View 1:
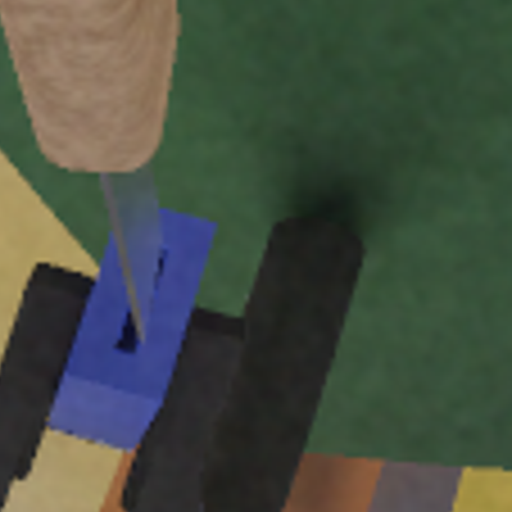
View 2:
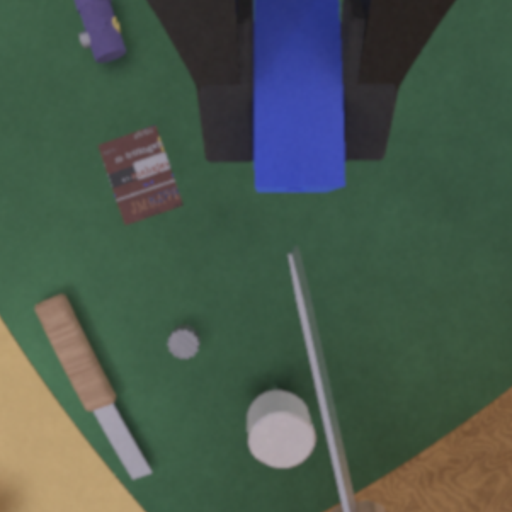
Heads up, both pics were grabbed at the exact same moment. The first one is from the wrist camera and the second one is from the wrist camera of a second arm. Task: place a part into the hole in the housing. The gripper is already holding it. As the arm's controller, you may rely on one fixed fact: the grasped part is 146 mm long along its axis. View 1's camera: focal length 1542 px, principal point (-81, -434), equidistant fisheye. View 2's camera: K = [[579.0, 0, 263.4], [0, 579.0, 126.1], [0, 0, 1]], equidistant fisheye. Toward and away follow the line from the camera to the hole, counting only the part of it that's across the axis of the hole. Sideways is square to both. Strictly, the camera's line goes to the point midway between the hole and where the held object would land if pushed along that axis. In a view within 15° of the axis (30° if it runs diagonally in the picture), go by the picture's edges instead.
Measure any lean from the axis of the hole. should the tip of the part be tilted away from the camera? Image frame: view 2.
yes
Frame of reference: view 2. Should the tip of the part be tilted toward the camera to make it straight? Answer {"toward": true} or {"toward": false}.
{"toward": false}
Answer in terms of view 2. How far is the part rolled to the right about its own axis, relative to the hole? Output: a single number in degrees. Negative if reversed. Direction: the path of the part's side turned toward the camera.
-7.1
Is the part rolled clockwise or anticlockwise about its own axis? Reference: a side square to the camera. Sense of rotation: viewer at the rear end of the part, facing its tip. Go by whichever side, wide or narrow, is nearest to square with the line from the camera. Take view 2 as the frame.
anticlockwise
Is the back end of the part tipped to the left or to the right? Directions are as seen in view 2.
right
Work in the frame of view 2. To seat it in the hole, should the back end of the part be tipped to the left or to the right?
left
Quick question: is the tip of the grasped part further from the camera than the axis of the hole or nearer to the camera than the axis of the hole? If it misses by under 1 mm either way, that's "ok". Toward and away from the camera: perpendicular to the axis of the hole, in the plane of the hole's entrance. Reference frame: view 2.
nearer
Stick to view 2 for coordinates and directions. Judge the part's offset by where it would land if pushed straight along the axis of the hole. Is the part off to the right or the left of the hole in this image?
The left
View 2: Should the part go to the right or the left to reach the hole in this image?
The right
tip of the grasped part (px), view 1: (152, 290)
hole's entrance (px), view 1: (142, 297)
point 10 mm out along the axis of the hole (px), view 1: (150, 278)
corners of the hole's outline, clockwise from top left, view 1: (150, 243), (167, 248), (134, 353), (116, 347)
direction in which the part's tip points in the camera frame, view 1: [0.20, 0.74, 0.64]
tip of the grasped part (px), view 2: (293, 249)
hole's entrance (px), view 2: (295, 189)
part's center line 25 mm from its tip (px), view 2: (320, 370)
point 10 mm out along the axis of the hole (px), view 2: (296, 240)
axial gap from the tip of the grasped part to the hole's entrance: 11.5 mm
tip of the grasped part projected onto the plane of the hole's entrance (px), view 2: (292, 189)
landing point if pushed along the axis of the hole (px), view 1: (142, 312)
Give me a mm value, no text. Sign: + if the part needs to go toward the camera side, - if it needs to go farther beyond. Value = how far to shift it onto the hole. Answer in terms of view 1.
-2.2
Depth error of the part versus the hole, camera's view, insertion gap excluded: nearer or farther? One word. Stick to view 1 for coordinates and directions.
nearer
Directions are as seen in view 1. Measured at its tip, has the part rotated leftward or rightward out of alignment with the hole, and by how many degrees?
Rightward, 11.9°
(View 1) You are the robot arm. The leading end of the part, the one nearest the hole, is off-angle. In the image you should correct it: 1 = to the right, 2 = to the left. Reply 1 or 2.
2
